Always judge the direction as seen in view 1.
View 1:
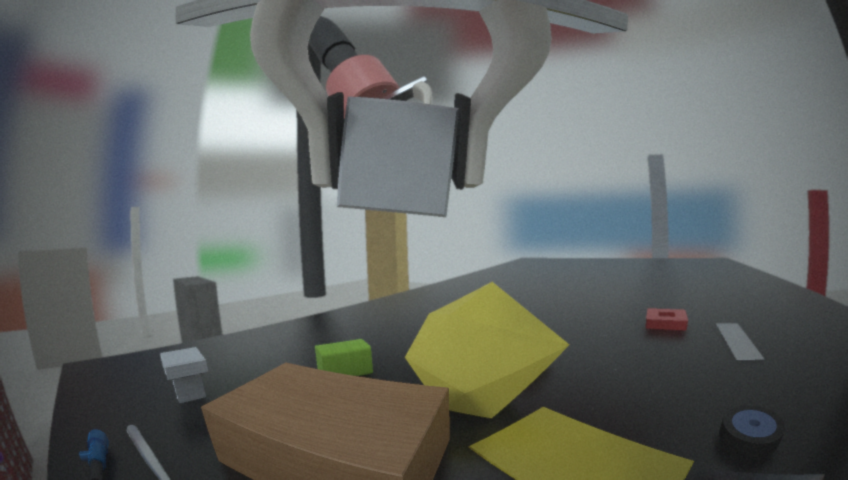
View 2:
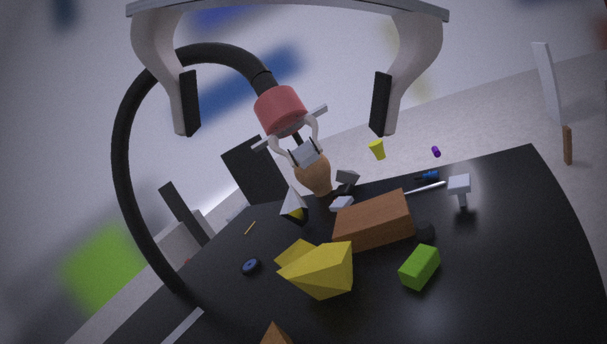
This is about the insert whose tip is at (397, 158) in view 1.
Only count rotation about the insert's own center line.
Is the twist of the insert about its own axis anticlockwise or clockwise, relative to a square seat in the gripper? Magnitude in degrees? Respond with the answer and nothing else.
Clockwise, 6 degrees
